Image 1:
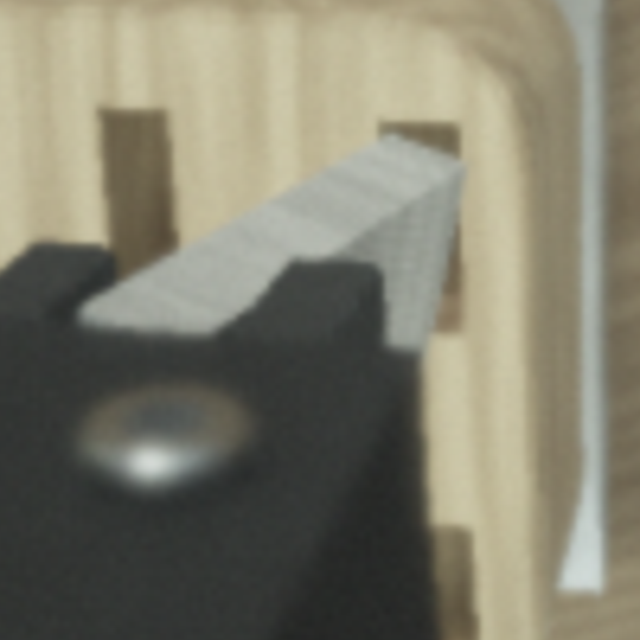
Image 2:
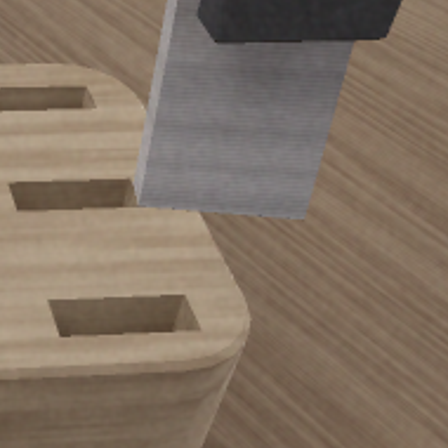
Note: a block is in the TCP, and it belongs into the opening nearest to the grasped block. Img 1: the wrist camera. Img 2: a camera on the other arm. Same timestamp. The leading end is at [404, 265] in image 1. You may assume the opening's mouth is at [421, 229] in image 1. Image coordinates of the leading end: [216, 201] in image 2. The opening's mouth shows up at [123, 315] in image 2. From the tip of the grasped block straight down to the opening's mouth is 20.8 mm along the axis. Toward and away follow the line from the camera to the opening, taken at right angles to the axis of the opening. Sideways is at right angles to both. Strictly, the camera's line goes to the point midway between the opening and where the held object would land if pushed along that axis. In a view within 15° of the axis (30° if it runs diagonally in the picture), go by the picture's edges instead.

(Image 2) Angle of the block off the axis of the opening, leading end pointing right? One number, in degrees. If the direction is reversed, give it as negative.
5

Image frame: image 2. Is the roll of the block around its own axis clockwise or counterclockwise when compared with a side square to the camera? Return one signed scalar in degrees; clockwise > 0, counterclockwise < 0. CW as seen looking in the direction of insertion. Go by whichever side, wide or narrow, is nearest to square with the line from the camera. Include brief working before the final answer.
Across its leading end, its midline runs from [135, 195] to [298, 208]
Square to the camera, that would run from [136, 187] to [299, 216]
So it's rolled about 14° counterclockwise
Answer: -14

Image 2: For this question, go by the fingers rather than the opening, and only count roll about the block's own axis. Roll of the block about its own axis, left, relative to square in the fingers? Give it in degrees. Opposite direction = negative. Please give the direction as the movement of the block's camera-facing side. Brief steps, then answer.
Across its leading end, its midline runs from [135, 195] to [298, 208]
Square in the fingers, that would run from [139, 203] to [291, 200]
So it's rolled about 14° left
Answer: 14

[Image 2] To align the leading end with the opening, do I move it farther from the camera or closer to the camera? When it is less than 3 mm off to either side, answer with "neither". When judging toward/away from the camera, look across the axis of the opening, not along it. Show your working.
Image 2: leading end at [216, 201], opening at [123, 315]
Image 1: leading end at [404, 265], opening at [421, 229]
Let g be the gap along the axis, d the offset away from image 2's camera, and s the offset to the right in image 2
s ≈ 6.0 mm
In image 2 it looks 14.9 mm out along the axis: 0.75 g + 0.66 d - 0.02 s = 14.9
In image 1 it looks 0.4 mm across the axis (right is positive): -1.0 d - 0.08 s = 0.4
Solving: g = 20.8 mm, d = -0.9 mm
Answer: neither

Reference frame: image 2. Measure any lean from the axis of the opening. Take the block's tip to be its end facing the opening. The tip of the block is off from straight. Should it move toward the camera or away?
away

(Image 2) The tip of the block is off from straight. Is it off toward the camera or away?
toward

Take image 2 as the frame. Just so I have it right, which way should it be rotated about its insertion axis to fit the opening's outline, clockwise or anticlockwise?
Anticlockwise

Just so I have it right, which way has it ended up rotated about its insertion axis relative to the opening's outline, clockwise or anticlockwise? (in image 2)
Clockwise

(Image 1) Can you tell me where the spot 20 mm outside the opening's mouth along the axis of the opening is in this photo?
[359, 323]

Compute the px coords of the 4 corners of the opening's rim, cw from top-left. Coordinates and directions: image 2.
[47, 300], [184, 294], [202, 330], [59, 337]

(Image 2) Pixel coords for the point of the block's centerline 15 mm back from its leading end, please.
[246, 70]

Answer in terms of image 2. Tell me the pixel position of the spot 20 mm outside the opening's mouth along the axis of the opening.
[162, 188]

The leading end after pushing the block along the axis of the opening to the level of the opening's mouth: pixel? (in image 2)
[169, 334]

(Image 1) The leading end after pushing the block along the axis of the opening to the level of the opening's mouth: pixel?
[464, 174]

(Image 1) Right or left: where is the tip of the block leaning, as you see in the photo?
right

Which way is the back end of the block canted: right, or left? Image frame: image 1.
It's canted left.
